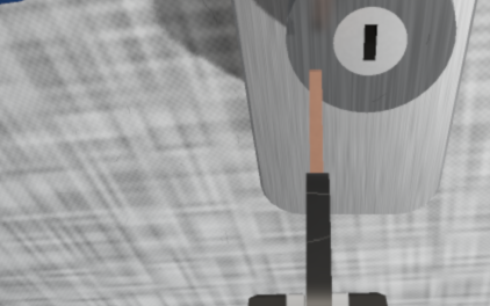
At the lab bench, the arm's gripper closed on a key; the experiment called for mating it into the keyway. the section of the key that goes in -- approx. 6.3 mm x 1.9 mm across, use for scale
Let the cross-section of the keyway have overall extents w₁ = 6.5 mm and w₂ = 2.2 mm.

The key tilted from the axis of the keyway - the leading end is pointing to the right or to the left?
left
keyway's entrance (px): x=370, y=42
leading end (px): x=315, y=74
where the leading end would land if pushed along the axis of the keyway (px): x=316, y=49
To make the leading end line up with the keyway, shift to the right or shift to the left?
right
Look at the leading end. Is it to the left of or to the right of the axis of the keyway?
left
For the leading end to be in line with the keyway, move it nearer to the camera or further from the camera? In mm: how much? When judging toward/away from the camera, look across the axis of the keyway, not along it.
nearer, 1.1 mm
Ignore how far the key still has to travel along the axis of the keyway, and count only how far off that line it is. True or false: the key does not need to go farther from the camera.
True
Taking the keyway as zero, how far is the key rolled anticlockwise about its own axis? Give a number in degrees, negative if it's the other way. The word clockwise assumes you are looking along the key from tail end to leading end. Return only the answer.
-2
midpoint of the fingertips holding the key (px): x=317, y=301
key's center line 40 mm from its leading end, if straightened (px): x=306, y=272
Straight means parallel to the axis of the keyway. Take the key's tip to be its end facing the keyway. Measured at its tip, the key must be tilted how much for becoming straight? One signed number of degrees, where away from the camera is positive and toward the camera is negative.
+5°
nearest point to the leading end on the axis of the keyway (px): x=370, y=68
